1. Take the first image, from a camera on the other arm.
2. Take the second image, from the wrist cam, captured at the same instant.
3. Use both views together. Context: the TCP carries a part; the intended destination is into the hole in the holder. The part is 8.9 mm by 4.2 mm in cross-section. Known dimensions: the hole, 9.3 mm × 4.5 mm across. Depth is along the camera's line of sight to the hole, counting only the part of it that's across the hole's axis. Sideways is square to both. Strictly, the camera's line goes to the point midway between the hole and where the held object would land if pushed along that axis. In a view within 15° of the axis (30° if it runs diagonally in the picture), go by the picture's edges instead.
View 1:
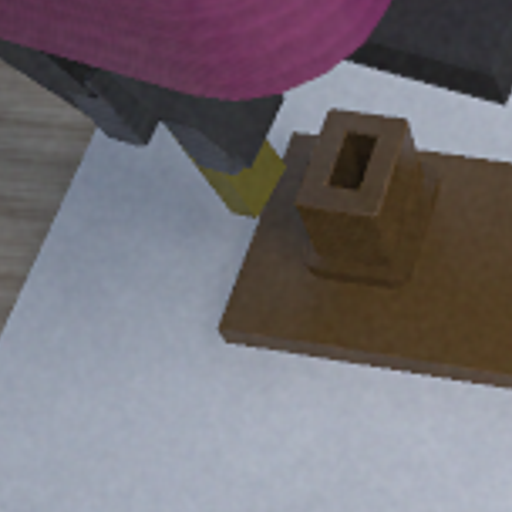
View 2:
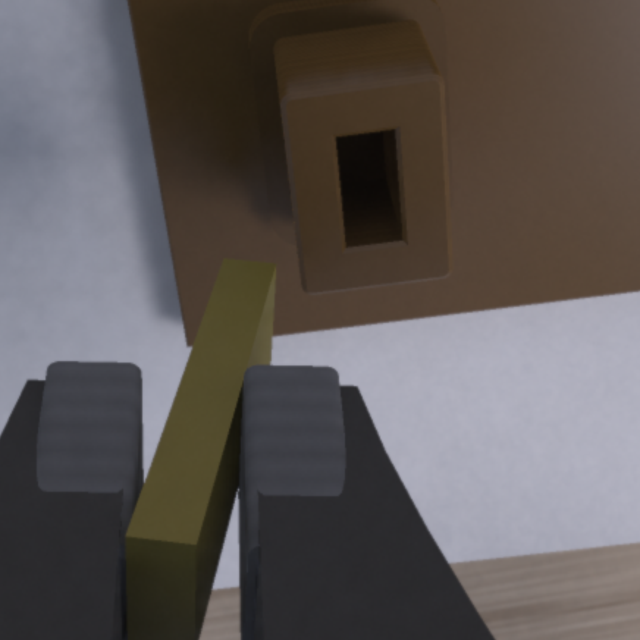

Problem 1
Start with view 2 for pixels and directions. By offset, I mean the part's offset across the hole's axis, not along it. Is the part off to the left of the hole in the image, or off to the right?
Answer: It's off to the left.
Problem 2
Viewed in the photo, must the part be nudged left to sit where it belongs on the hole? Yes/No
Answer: No
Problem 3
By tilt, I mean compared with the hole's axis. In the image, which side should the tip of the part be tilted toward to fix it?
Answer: Left
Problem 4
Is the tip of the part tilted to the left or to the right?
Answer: The tip is tilted to the right.
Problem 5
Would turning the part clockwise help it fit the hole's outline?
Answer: No.
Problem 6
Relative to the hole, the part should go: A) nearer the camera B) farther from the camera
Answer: A
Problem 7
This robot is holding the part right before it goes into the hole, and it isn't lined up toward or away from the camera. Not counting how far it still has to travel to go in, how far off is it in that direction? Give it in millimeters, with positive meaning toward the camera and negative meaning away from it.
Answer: -7.9 mm
